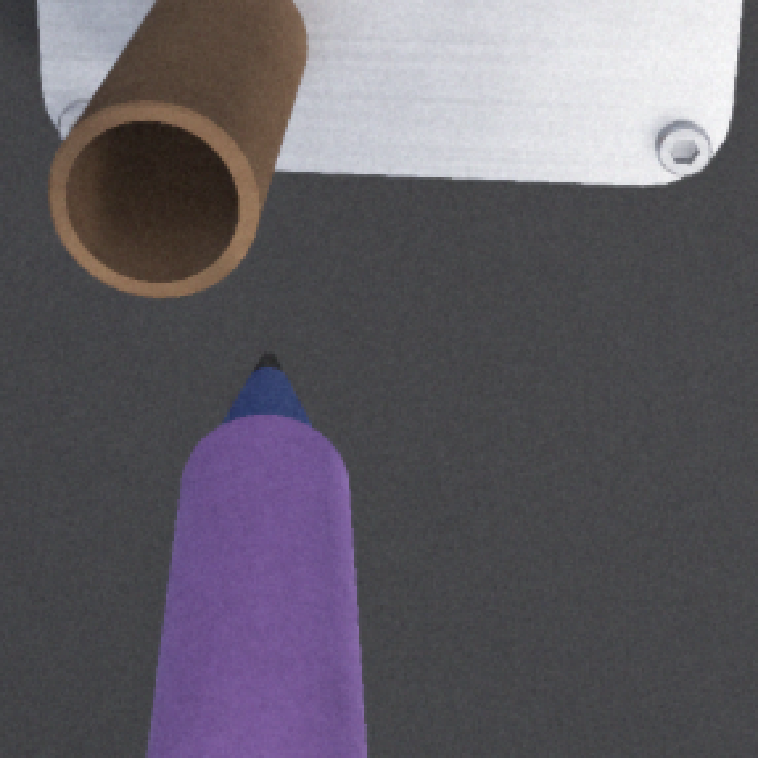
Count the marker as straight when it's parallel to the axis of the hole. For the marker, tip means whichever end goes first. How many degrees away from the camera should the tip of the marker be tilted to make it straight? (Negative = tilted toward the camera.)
-4.9°

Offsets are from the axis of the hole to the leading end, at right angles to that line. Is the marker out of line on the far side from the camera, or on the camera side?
On the far side from the camera, 7.2 mm.

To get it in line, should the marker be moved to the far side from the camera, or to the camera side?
To the camera side, 7.2 mm.

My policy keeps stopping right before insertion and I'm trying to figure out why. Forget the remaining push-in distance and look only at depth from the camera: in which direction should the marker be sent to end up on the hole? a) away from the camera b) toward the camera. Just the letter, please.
b

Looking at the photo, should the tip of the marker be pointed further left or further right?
It should be pointed further right.

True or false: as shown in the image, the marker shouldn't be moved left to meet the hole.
False
